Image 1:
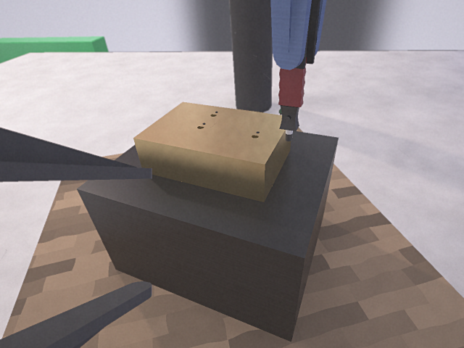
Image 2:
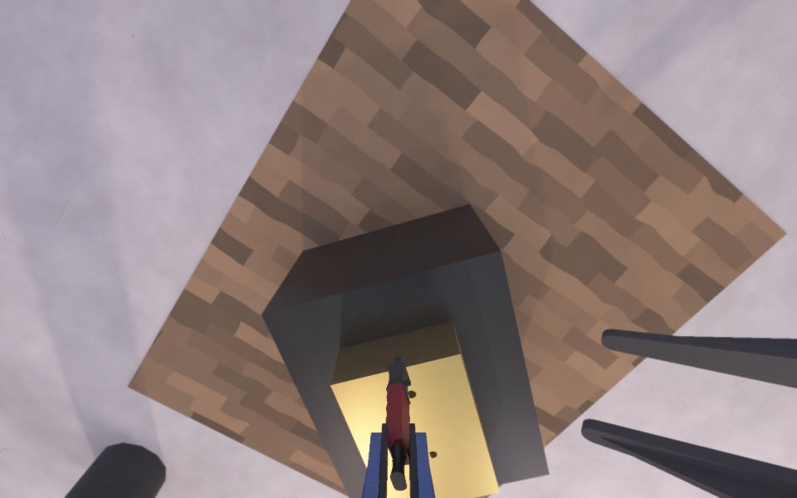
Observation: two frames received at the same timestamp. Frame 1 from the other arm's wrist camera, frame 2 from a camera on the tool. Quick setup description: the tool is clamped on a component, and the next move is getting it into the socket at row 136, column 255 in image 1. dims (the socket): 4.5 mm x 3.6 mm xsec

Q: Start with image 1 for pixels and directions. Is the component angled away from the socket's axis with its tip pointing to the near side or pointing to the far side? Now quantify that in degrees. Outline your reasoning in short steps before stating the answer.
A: If it were straight, the component would be seen about 60° from end-on
It's seen about 60° from end-on
Its tail end leans 60 - 60 = 0°
Final answer: 0 degrees
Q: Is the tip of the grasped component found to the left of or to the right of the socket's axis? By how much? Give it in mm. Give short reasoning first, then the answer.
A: Tip at [288, 139], socket at [255, 136]
Gap along the axis ≈ 1.5 mm
Pushed straight in, it lands at [288, 142]
Its miss has a component of 33.6 px right
Scale that way ≈ 1.65 px/mm
Offset = 33.6 / 1.65 = 20.4 mm
Final answer: Right, 20.4 mm
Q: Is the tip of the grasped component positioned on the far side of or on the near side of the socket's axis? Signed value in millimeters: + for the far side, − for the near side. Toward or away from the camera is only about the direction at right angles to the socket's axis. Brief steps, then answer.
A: Image 1: tip at [288, 139], socket at [255, 136]
Image 2: tip at [398, 359], socket at [411, 394]
Let g be the gap along the axis, d the offset away from image 1's camera, and s the offset to the right in image 1
s ≈ 20.3 mm
In image 1 it looks -2.3 mm out along the axis: 0.87 g + 0.49 d - 0.03 s = -2.3
In image 2 it looks -5.1 mm across the axis (right is positive): -0.86 d - 0.51 s = -5.1
Solving: g = 1.5 mm, d = -6.1 mm
Final answer: -6.1
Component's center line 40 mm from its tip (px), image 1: [292, 71]
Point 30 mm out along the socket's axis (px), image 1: [254, 89]
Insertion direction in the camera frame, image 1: [0.05, 0.80, 0.60]
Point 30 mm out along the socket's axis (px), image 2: [413, 448]
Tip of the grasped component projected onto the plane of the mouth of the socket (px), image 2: [398, 357]
